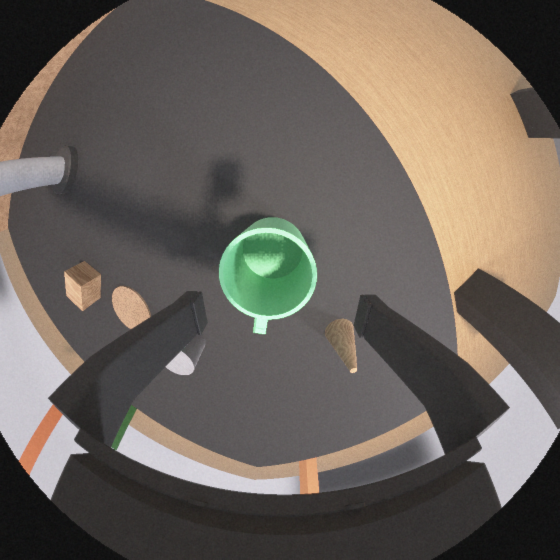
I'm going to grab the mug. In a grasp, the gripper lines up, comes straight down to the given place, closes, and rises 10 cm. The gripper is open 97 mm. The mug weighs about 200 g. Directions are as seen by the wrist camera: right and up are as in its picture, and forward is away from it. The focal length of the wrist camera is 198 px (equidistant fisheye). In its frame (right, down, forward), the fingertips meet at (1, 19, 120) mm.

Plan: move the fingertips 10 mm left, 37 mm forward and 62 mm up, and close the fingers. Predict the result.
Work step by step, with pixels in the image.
Open fingertips: (211, 228) and (327, 228)
Their height above the table: 63 mm
Way in: clear.
The fingers overlap it by 23 mm from their tips.
They meet a corner or a slope.
That's too steep for friction to hold.
Answer: It slips out as the fingers close.

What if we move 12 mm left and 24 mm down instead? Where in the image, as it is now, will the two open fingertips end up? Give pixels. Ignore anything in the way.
(190, 342) and (336, 347)

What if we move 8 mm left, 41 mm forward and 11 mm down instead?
(214, 314) and (329, 317)
